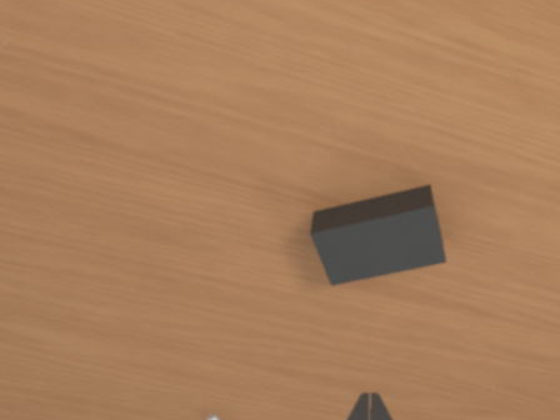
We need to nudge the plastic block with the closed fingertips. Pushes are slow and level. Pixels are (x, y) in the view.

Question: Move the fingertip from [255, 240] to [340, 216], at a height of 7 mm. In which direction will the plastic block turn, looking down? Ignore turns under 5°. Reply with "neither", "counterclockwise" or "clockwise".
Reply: clockwise
